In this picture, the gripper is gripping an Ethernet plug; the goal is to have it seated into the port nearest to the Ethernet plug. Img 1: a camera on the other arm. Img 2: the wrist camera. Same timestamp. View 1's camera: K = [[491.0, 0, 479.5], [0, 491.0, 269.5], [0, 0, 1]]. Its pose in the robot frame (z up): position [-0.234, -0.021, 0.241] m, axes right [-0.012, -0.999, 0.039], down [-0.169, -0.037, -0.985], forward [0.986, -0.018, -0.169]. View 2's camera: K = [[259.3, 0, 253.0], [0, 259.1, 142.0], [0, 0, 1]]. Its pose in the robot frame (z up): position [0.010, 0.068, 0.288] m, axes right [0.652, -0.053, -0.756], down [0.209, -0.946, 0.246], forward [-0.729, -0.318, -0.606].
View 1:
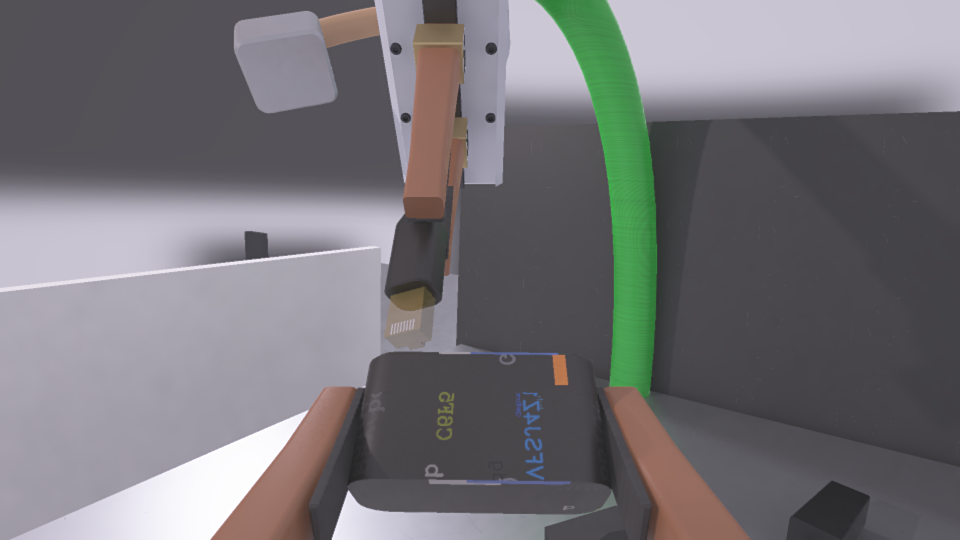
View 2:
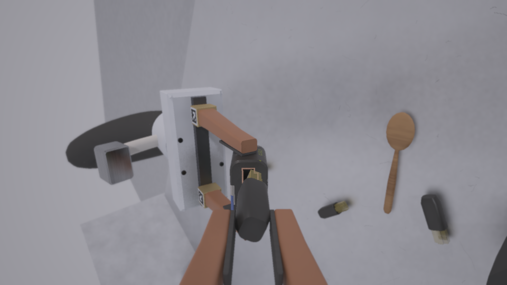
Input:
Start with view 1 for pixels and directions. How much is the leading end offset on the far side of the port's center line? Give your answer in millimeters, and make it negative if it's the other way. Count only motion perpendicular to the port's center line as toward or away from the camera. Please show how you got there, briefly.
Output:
View 1: leading end at (407, 339), port at (419, 373)
View 2: leading end at (252, 179), port at (248, 177)
Let g be the gap along the axis, d the offset away from view 1's camera, and s the offset to the right in view 1
s ≈ -4.3 mm
In view 1 it looks 9.1 mm out along the axis: 0.89 g - 0.47 d - 0.01 s = 9.1
In view 2 it looks 2.3 mm across the axis (right is positive): 0.98 d + 0.2 s = 2.3
Solving: g = 11.9 mm, d = 3.2 mm
=> +3.2

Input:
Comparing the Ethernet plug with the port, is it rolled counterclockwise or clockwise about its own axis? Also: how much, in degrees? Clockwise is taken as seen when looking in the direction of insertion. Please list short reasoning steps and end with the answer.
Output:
Across its leading end, its midline runs from (390, 343) to (425, 335)
Matched to the port, that would run from (387, 339) to (428, 339)
So it's rolled about 23° clockwise
=> clockwise, 23 degrees
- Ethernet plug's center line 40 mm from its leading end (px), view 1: (421, 236)
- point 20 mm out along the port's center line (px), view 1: (426, 311)
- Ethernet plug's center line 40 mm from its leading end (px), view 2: (252, 217)
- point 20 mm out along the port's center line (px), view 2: (248, 192)
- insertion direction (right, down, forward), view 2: [-0.01, -0.32, 0.95]
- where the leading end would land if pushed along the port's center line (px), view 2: (252, 170)
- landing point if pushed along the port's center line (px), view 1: (402, 377)

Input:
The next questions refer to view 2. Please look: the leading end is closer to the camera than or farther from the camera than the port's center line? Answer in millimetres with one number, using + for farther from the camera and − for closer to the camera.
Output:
-4.8

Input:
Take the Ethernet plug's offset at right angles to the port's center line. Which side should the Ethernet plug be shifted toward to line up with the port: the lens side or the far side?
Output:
the far side
